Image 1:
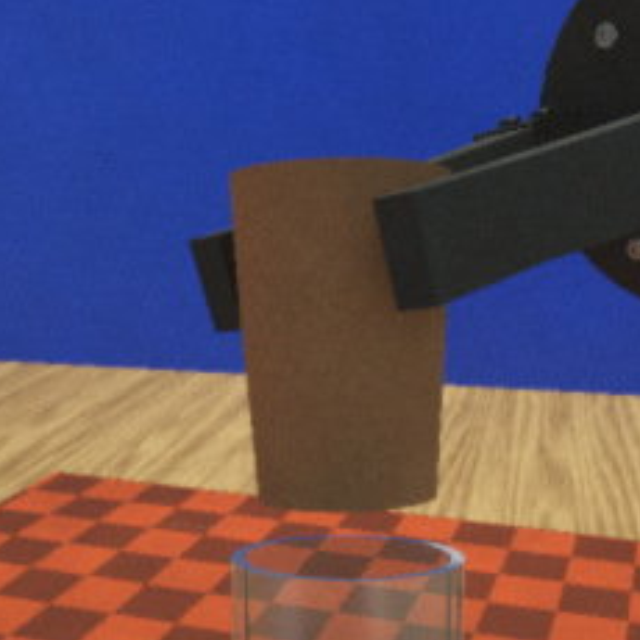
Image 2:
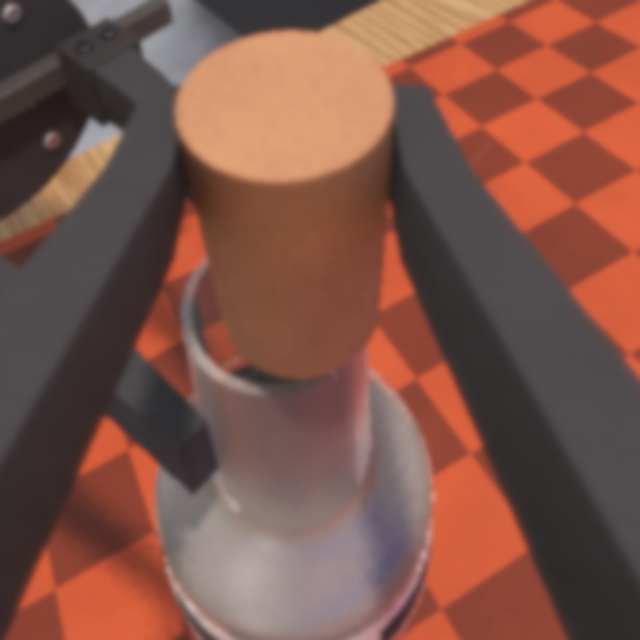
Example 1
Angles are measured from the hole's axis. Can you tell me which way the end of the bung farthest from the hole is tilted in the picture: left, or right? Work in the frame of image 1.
Left
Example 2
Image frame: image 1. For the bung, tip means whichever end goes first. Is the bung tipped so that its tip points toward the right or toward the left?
Its tip points toward the right.
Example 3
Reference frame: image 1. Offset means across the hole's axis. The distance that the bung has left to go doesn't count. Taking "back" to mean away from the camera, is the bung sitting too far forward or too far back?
too far back
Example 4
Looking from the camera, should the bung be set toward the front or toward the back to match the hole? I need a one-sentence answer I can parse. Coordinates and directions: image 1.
It should be set toward the front.
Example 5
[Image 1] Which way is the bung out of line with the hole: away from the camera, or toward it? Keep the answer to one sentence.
It is out of line away from the camera.
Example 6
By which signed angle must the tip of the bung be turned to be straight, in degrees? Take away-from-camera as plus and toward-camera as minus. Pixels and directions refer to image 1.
-2°
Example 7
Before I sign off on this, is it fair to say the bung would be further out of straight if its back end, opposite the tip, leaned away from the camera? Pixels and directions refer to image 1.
No
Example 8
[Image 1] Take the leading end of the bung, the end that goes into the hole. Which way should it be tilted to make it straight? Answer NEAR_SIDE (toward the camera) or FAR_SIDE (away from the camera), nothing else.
NEAR_SIDE
